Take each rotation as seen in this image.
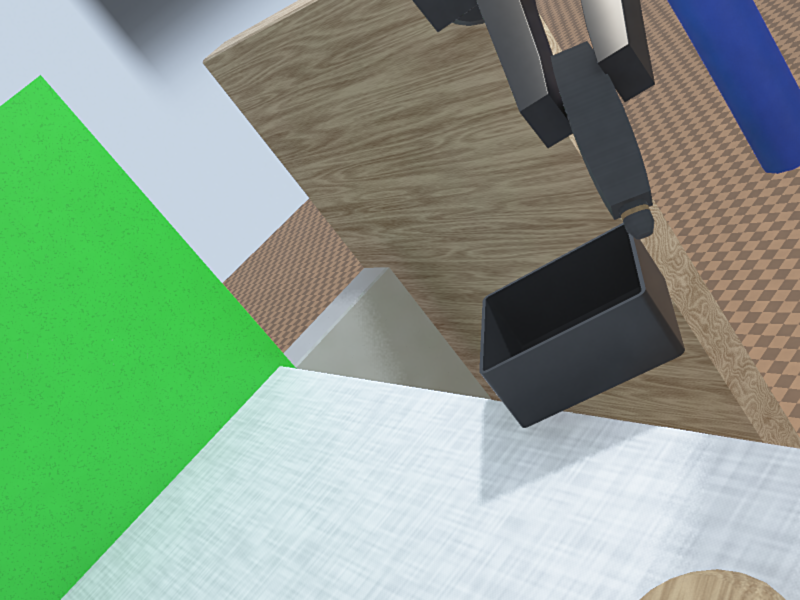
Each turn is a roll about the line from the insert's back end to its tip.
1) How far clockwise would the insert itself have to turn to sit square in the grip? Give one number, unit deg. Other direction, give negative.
-15
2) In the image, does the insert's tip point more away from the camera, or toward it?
Toward
